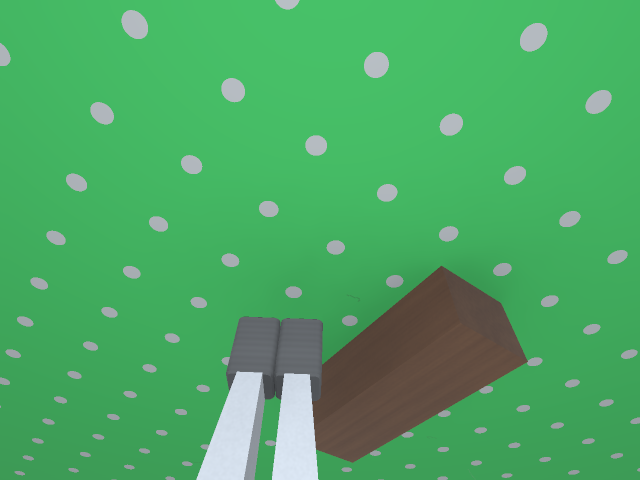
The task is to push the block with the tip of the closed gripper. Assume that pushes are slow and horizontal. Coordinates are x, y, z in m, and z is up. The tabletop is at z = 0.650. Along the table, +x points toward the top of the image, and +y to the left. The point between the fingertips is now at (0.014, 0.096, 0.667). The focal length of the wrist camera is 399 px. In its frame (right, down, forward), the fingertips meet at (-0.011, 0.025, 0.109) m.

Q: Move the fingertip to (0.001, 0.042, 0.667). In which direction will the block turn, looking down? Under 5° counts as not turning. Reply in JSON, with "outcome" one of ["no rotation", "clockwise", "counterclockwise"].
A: {"outcome": "clockwise"}
